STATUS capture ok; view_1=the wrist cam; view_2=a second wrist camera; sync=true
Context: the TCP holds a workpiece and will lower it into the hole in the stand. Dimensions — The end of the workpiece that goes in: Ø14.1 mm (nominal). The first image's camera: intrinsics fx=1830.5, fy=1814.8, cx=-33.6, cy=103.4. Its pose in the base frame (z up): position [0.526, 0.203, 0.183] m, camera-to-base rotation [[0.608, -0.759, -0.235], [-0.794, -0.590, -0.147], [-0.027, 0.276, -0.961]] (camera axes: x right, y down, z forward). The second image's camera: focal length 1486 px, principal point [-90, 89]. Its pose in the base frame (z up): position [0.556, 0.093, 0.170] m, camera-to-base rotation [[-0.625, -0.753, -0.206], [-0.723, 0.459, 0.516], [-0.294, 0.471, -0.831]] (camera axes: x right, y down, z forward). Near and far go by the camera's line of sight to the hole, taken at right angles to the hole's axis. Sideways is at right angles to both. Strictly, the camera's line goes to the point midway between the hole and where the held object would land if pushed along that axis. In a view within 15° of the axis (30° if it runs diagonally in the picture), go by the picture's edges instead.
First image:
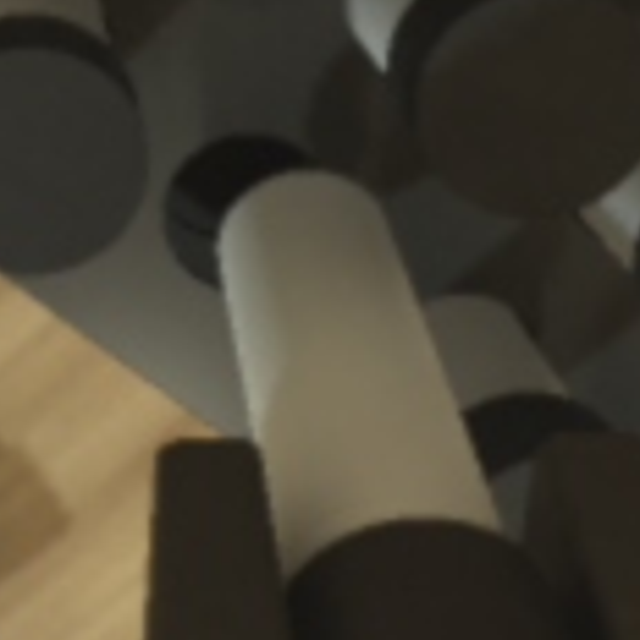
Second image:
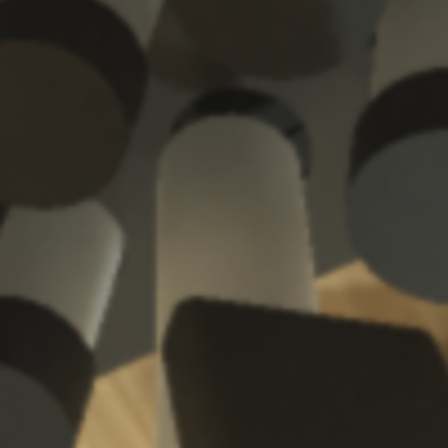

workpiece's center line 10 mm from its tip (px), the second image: [231, 226]
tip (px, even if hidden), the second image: [227, 168]
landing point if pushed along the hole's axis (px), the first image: [285, 202]
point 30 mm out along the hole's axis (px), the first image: [296, 349]
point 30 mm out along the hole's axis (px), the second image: [203, 315]
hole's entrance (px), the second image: [239, 149]
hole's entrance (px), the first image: [247, 214]

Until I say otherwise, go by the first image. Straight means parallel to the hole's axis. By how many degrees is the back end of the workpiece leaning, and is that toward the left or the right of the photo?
3°, toward the left.

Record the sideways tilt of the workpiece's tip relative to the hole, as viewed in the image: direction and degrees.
Right, 3°
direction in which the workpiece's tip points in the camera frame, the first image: [0.03, -0.42, 0.91]
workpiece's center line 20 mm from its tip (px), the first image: [339, 370]

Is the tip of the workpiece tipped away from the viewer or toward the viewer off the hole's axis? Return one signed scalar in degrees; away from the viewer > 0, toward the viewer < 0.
-8

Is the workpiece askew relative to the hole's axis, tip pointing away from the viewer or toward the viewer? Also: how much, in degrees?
toward, 8°
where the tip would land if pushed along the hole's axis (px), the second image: [238, 121]
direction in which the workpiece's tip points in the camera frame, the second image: [0.15, -0.52, 0.84]
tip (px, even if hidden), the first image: [301, 240]

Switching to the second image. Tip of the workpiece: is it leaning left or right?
Left.

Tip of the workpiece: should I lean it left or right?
Right.
